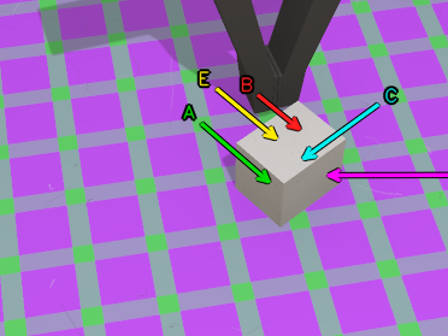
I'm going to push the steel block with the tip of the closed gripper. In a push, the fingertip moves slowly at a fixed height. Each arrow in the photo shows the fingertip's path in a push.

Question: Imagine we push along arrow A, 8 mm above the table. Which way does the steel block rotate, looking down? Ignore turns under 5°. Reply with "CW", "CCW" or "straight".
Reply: CCW
